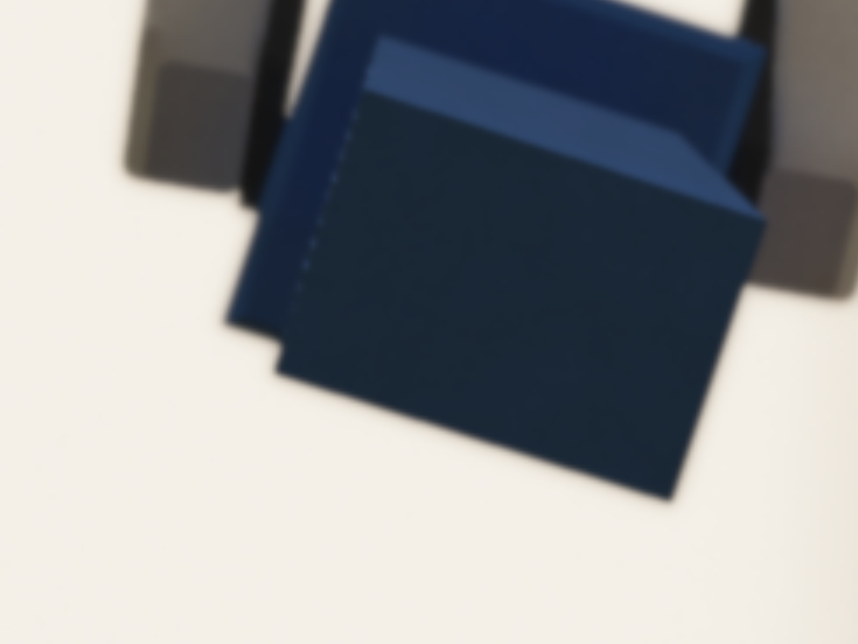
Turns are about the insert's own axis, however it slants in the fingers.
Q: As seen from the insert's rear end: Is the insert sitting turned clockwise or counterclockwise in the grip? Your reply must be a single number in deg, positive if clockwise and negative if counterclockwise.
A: -8
